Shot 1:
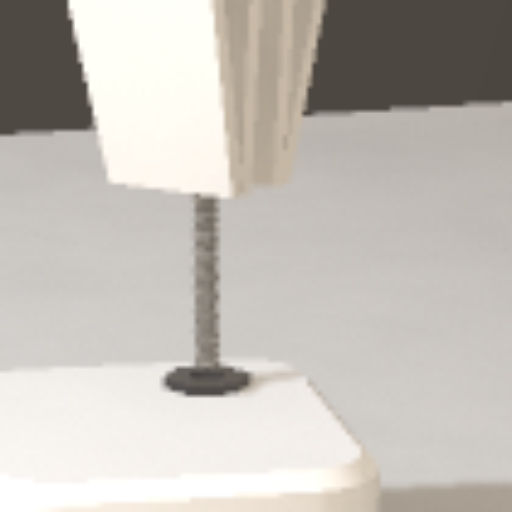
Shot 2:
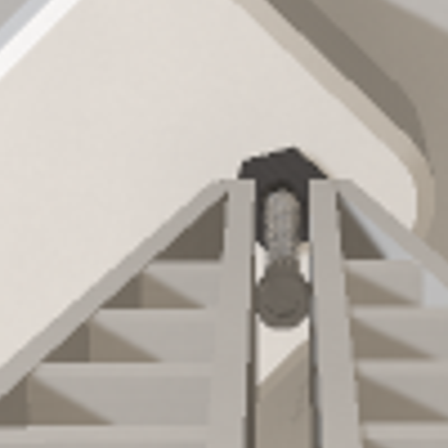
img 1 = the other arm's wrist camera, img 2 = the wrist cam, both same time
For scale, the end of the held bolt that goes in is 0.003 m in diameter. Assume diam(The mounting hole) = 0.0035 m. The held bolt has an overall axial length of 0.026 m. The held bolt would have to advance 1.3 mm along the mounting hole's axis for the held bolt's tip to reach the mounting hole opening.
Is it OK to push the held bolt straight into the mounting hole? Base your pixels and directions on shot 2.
Yes. It's lined up and straight, so slide it straight in.
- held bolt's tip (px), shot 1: (206, 364)
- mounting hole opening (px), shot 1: (207, 375)
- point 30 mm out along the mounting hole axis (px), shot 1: (205, 120)
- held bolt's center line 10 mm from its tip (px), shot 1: (206, 280)
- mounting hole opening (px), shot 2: (281, 201)
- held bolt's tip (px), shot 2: (281, 205)
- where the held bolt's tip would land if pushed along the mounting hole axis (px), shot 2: (281, 200)
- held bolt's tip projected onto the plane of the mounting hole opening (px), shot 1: (206, 375)
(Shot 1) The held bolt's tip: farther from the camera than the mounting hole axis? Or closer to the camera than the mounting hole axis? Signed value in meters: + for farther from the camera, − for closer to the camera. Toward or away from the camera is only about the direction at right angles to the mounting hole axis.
0.000
